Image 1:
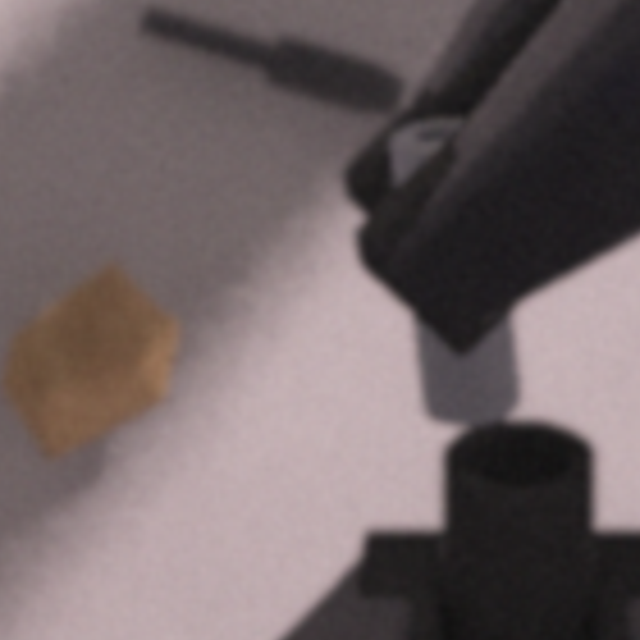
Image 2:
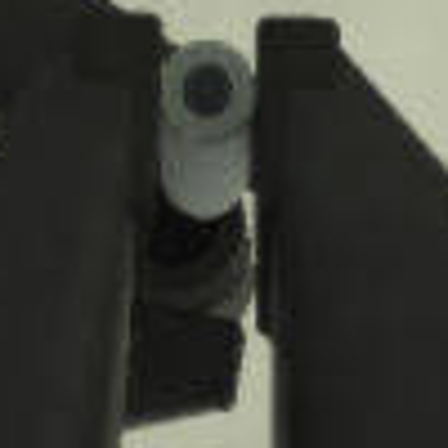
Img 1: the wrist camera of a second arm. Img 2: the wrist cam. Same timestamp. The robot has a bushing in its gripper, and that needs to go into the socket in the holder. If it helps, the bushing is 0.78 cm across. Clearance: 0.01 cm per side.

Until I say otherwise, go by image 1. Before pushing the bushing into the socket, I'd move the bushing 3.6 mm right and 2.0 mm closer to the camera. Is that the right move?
No. Tilt the bushing's rear end 6 deg right and 2 deg closer to the camera, pivoting on its tip. Then make that move, and slide it straight in.
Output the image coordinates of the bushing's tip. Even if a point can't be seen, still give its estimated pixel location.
(472, 402)
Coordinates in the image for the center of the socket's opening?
(519, 456)
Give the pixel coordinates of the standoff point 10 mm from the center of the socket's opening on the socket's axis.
(519, 337)
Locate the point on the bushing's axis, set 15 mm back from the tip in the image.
(452, 220)
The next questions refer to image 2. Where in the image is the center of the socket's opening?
(176, 215)
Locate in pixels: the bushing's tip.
(205, 168)
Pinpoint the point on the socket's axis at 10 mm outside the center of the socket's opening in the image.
(169, 196)
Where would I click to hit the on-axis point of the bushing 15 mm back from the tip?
(206, 117)
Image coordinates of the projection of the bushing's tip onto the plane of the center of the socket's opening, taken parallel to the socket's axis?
(206, 175)
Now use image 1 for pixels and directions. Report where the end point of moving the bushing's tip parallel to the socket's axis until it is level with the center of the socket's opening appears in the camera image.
(472, 443)
